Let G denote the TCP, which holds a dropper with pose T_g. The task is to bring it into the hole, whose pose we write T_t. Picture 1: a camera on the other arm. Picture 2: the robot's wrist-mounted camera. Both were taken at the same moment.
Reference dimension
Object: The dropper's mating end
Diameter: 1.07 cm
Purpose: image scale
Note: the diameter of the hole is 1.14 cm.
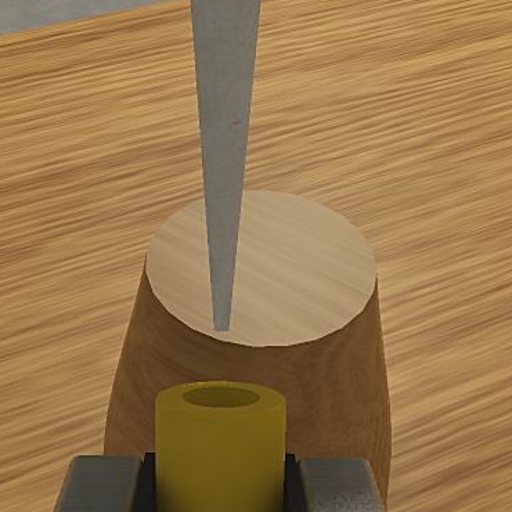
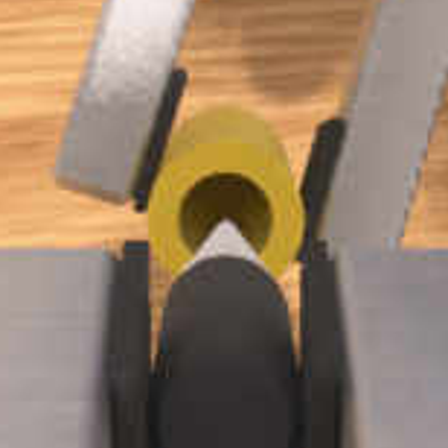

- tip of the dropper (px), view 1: [221, 330]
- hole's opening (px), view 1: [220, 396]
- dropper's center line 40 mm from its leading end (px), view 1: [225, 41]
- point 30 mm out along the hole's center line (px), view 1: [223, 188]
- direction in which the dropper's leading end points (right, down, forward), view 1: [-0.01, 0.99, 0.16]
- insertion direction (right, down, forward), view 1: [-0.01, 0.99, 0.16]
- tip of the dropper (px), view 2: [225, 230]
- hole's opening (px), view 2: [225, 220]
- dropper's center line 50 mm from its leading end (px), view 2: [225, 311]
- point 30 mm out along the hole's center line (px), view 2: [225, 259]
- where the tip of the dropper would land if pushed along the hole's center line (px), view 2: [225, 219]
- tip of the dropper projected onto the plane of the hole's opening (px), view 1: [220, 396]
